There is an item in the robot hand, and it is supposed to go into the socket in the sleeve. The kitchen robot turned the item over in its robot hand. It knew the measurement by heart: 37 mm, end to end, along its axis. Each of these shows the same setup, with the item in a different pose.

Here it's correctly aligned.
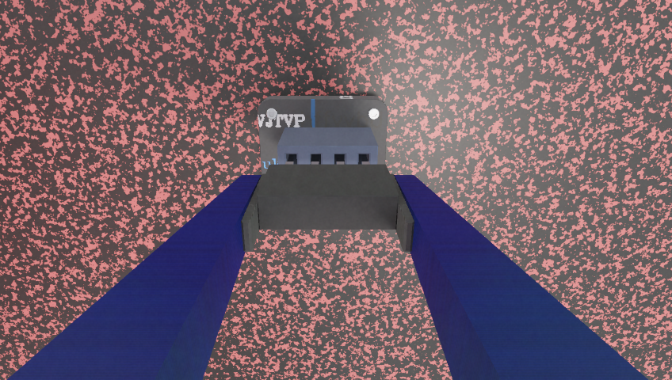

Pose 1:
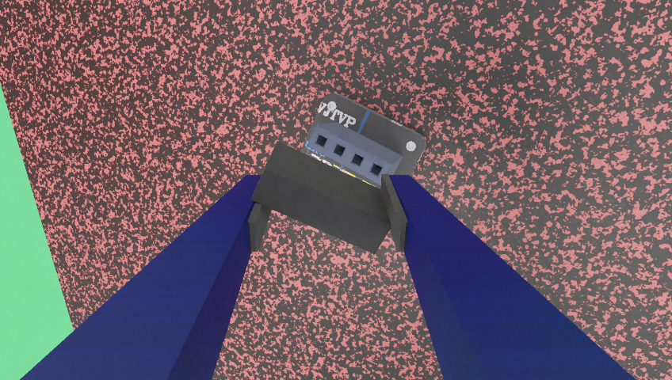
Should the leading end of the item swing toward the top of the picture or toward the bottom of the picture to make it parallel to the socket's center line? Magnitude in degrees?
down, 16 degrees
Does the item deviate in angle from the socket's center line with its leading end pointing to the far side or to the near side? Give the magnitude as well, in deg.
far side, 13 degrees
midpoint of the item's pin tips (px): [323, 165]

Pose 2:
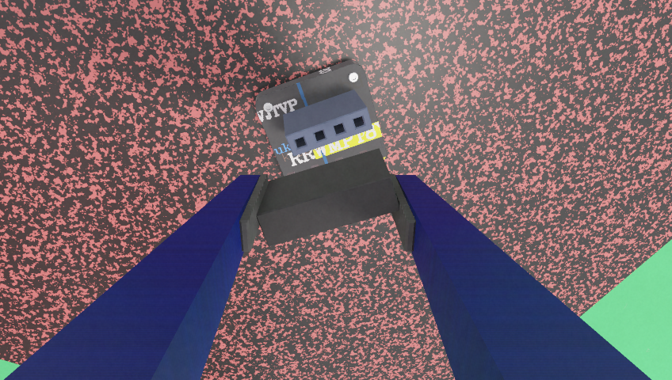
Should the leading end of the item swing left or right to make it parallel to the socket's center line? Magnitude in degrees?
left, 5 degrees
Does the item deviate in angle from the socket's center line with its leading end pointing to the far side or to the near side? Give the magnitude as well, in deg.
far side, 8 degrees
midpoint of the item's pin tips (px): [327, 165]

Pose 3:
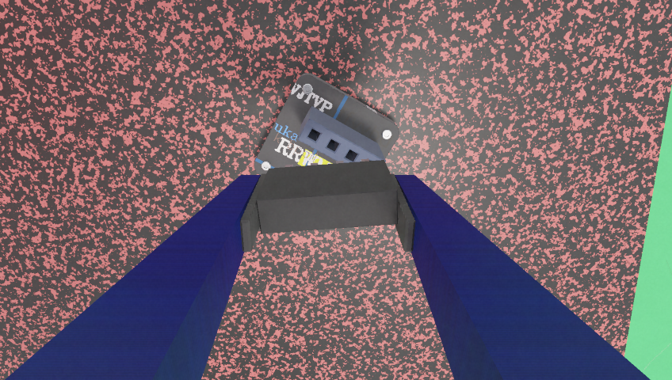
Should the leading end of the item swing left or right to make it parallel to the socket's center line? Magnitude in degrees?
0 degrees
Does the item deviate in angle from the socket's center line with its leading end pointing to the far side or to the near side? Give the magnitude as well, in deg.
0 degrees
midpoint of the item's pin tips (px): [327, 165]

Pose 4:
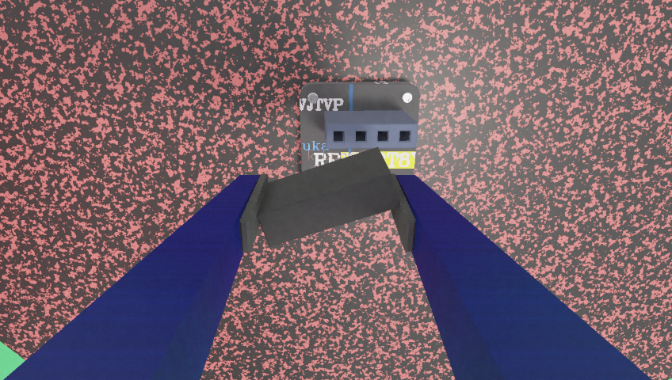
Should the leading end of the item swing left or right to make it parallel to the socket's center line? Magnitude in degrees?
left, 1 degree
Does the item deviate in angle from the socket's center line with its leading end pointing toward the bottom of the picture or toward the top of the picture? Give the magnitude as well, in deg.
0 degrees
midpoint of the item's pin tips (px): [326, 165]

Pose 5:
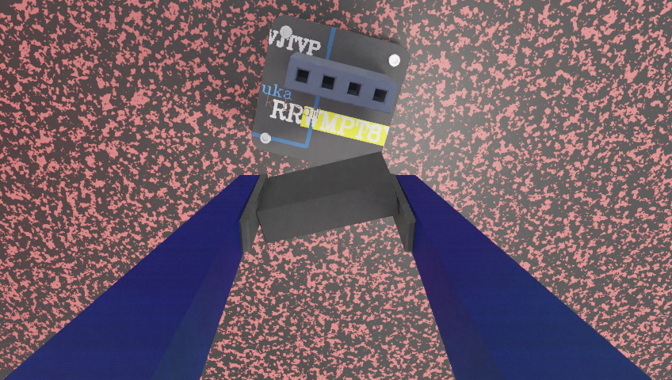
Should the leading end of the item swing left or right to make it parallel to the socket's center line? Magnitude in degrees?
0 degrees
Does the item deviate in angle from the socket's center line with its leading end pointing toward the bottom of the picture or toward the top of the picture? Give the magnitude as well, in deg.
0 degrees
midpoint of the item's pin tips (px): [327, 165]

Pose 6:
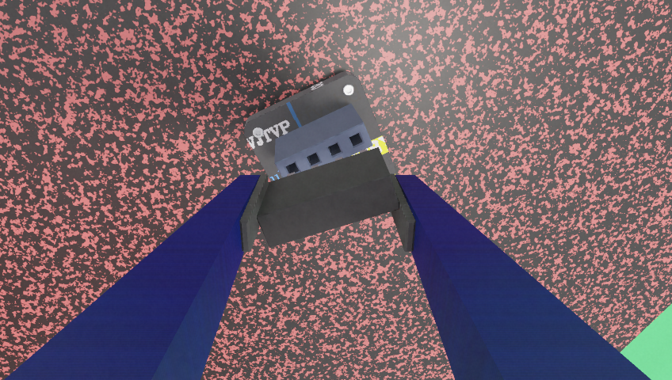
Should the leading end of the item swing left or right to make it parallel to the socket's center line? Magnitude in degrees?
left, 5 degrees
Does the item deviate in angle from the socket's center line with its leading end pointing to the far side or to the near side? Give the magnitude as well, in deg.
far side, 5 degrees
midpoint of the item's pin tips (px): [327, 165]
